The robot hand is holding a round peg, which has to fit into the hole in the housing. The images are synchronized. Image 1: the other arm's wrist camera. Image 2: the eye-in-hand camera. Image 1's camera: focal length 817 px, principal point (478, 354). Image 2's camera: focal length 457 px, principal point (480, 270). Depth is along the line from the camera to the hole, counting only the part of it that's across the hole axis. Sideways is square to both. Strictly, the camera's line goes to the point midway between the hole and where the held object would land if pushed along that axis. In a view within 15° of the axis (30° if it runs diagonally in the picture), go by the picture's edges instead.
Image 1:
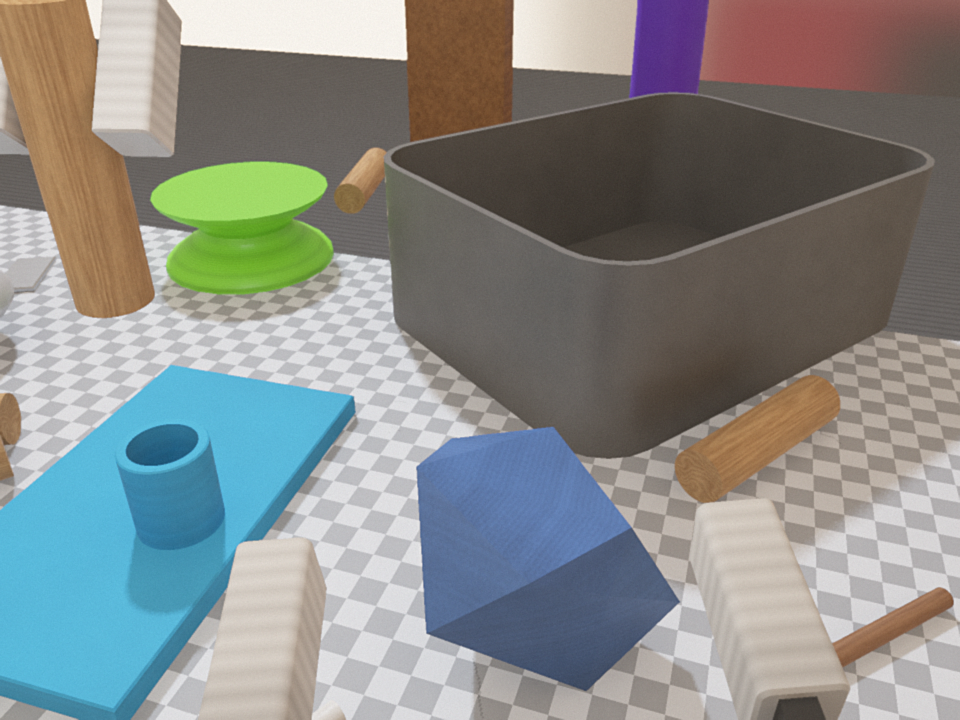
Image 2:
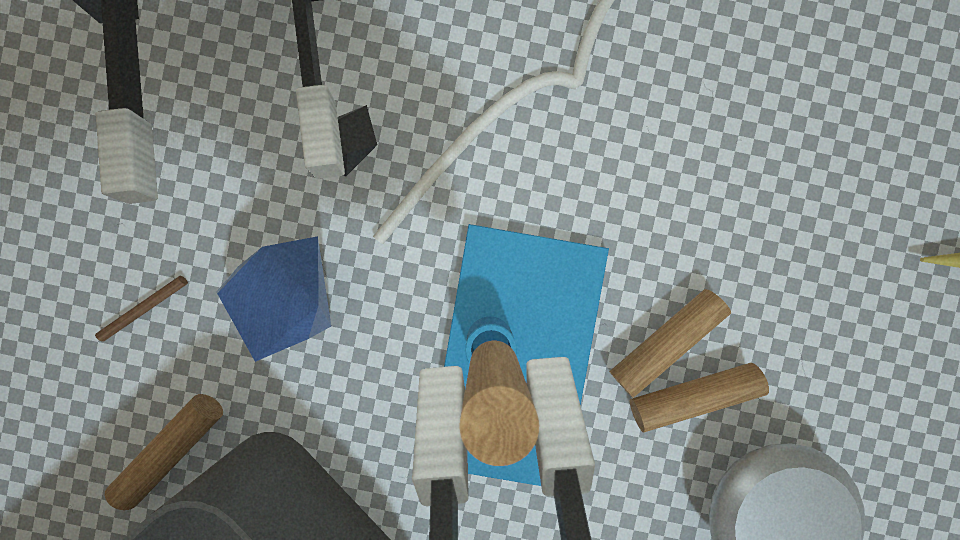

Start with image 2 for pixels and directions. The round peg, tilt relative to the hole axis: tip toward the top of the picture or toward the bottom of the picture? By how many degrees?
2° down
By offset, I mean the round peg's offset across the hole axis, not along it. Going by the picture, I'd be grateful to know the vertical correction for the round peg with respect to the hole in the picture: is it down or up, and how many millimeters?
Down, 4 mm
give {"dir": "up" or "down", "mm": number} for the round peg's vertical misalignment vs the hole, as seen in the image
{"dir": "up", "mm": 4}
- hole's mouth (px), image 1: (162, 444)
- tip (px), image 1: (115, 299)
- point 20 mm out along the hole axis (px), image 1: (145, 377)
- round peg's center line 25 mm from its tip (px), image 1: (87, 192)
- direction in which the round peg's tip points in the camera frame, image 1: [-0.01, 0.84, 0.55]
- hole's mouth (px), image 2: (491, 350)
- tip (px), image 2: (494, 364)
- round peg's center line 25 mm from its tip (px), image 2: (495, 382)
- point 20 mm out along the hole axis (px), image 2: (492, 360)
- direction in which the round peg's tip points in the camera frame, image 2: [0.01, 0.00, 1.00]
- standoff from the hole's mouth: 43 mm
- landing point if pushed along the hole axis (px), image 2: (490, 340)
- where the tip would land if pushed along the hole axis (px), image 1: (155, 454)
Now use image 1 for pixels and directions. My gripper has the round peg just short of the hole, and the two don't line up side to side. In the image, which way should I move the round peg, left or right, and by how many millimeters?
Right, 2 mm
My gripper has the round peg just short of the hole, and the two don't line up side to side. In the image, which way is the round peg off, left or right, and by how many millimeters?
Left, 2 mm
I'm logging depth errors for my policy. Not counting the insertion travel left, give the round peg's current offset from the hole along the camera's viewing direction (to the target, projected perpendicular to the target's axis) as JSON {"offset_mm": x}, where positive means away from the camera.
{"offset_mm": -4}
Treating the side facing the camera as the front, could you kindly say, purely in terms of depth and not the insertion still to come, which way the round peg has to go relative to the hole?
Toward the back
